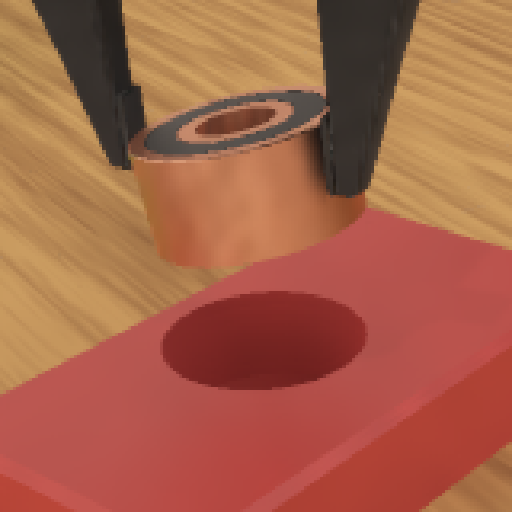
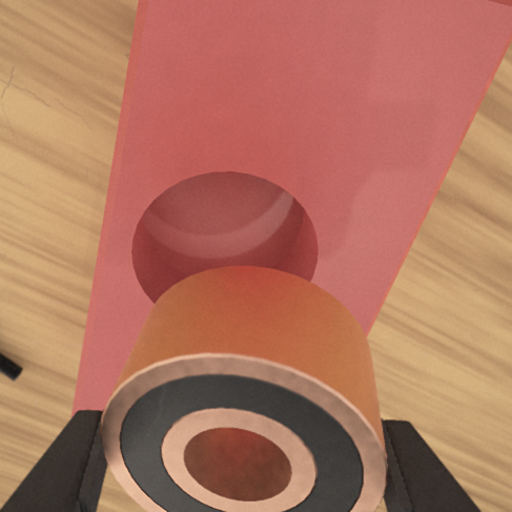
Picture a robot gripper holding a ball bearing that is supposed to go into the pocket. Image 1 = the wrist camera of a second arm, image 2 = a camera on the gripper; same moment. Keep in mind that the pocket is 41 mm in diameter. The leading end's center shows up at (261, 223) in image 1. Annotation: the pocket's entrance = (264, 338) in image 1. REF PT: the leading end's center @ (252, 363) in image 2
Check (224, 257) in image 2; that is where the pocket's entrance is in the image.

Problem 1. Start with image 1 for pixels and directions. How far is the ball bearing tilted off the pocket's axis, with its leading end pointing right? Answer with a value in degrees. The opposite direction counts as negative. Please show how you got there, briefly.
Leading end at (261, 223)
10 mm back along its center line: (248, 172)
If it were straight, that would be at (257, 173)
The difference has a component of 8.4 px left
At about 5.47 px/mm, that's 8.4 / 5.47 = 1.5 mm
Its tail end leans asin(1.5 / 10) = 9° that way, so its leading end points right
Answer: +9
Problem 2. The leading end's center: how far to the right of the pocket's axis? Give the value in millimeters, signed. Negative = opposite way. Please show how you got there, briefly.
Leading end at (261, 223), pocket at (264, 338)
Gap along the axis ≈ 27.5 mm
Pushed straight in, it lands at (273, 351)
Its miss has a component of 7.2 px right
Scale that way ≈ 5.08 px/mm
Offset = 7.2 / 5.08 = 1.4 mm
Answer: +1.4
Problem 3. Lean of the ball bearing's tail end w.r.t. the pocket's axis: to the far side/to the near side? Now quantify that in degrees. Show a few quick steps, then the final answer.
If it were straight, the ball bearing would be seen about 66° from end-on
It's seen about 71° from end-on
Its tail end leans 71 - 66 = 5° to the far side, so its leading end points to the near side
Answer: 5° to the far side
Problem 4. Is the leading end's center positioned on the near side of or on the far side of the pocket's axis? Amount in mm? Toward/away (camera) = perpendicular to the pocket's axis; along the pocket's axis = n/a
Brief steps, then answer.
Image 1: leading end at (261, 223), pocket at (264, 338)
Image 2: leading end at (252, 363), pocket at (224, 257)
Let g be the gap along the axis, d the offset away from image 1's camera, and s the offset to the right in image 1
s ≈ 1.4 mm
In image 1 it looks 21.4 mm out along the axis: 0.88 g + 0.47 d = 21.4
In image 2 it looks 18.4 mm out along the axis: 0.53 g - 0.74 d - 0.42 s = 18.4
Solving: g = 27.5 mm, d = -6.0 mm
Answer: 6.0 mm to the near side
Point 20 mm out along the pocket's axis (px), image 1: (256, 247)
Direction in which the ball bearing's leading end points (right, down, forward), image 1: [0.19, 0.88, 0.44]
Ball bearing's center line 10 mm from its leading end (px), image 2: (245, 408)
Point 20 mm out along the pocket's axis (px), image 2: (226, 315)
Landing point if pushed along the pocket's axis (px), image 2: (243, 274)
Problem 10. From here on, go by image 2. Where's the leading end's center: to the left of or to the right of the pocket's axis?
Right
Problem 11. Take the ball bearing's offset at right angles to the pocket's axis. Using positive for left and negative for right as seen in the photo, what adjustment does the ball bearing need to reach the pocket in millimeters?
+4.0 mm
